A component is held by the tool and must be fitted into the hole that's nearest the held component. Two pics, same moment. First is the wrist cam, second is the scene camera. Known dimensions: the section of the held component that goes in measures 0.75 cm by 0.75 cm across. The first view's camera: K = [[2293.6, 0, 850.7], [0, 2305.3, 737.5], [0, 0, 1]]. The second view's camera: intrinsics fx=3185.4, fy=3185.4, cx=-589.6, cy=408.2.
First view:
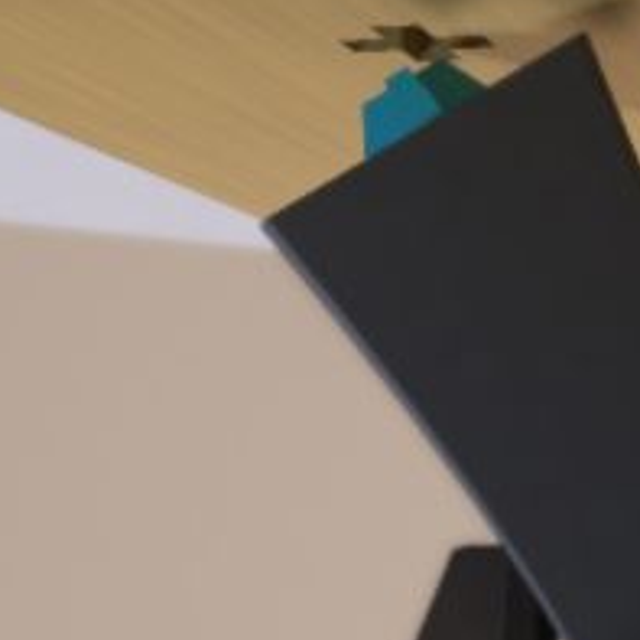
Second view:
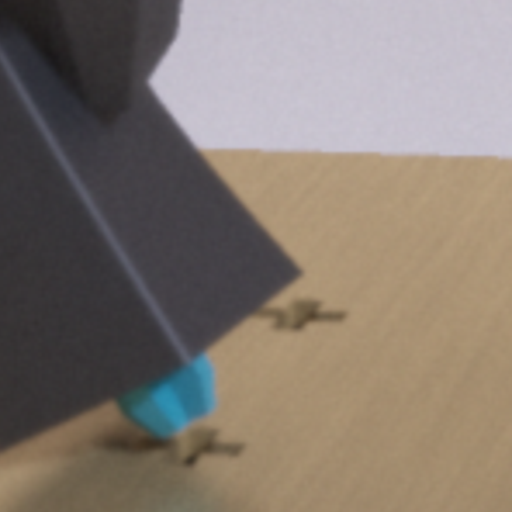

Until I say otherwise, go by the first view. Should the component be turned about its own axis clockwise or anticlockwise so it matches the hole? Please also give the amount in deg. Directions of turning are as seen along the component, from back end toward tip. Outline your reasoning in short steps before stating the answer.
Across its tip, its midline runs from (364, 107) to (443, 60)
Matched to the hole, that would run from (366, 108) to (442, 59)
So it's rolled about 9° clockwise
Answer: anticlockwise, 9 deg
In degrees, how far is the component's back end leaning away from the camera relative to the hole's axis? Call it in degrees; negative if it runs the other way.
-7
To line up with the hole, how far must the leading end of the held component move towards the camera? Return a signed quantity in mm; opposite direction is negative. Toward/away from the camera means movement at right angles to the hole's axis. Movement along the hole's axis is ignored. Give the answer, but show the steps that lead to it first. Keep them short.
The first view: tip at (404, 84), hole at (417, 44)
The second view: tip at (185, 423), hole at (189, 446)
Let g be the gap along the axis, d the offset away from the first view's camera, and s the offset to the right in the first view
s ≈ -0.8 mm
In the first view it looks 2.0 mm out along the axis: 0.97 g + 0.23 d = 2.0
In the second view it looks -0.2 mm across the axis (right is positive): 0.57 d - 0.82 s = -0.2
Solving: g = 2.4 mm, d = -1.5 mm
Answer: -1.5
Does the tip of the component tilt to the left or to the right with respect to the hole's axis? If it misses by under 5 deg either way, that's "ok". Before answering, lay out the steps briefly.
Tip at (404, 84)
20 mm back along its center line: (597, 414)
If it were straight, that would be at (410, 466)
The difference has a component of 186.5 px to the right
At about 18.97 px/mm, that's 186.5 / 18.97 = 9.8 mm
Its back end leans asin(9.8 / 20) = 29° that way, so its tip points to the left
Answer: left
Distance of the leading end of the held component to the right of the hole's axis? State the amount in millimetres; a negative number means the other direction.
-0.8
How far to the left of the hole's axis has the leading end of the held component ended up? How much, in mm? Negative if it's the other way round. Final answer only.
0.8
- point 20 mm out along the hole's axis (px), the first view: (423, 422)
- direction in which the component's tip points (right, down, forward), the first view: [-0.50, -0.86, -0.05]
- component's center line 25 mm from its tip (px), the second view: (17, 133)
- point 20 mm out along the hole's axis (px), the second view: (181, 190)
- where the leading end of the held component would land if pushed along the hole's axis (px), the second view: (186, 454)
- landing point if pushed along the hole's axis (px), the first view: (403, 36)
